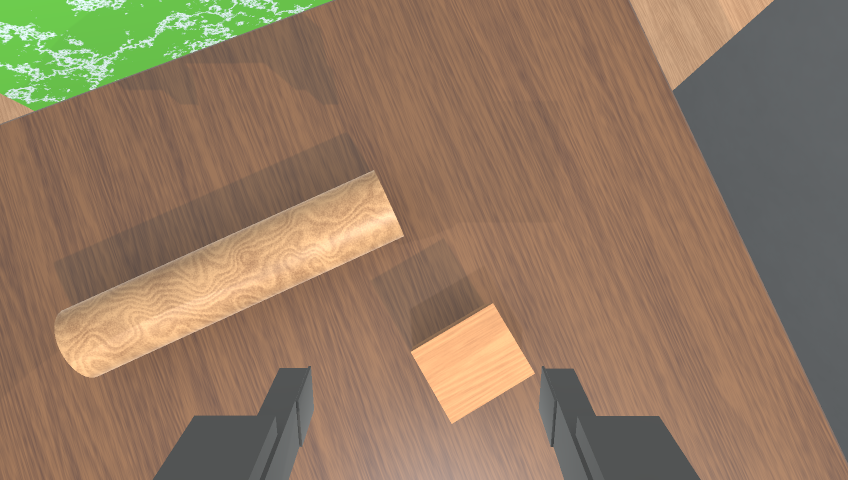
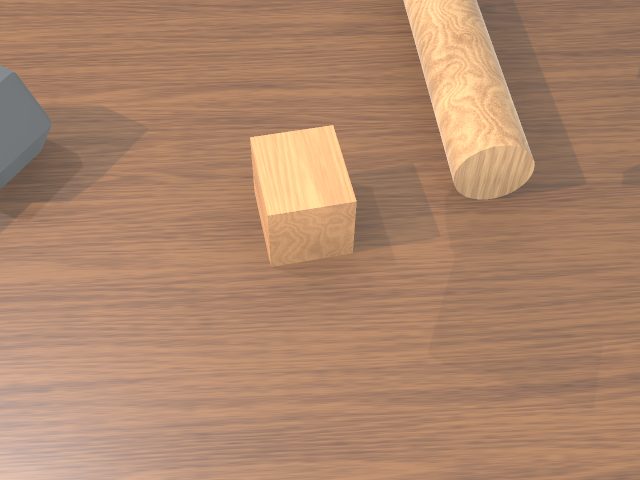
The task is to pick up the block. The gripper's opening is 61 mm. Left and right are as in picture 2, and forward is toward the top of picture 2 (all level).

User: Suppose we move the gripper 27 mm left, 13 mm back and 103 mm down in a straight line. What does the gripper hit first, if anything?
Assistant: Nothing
